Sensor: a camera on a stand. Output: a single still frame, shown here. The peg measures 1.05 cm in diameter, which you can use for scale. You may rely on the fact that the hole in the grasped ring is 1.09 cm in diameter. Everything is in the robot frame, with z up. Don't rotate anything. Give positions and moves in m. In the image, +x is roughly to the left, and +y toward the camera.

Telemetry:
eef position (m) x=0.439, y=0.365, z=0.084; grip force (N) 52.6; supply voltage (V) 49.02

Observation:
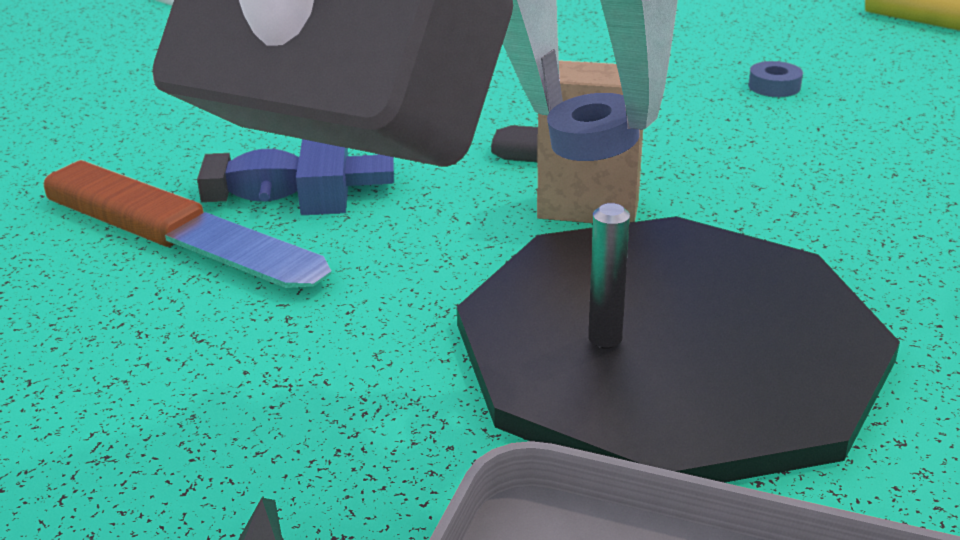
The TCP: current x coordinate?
0.439
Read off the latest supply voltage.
49.02 V
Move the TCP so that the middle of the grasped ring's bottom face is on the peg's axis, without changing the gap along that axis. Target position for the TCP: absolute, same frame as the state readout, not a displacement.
x=0.434, y=0.362, z=0.084
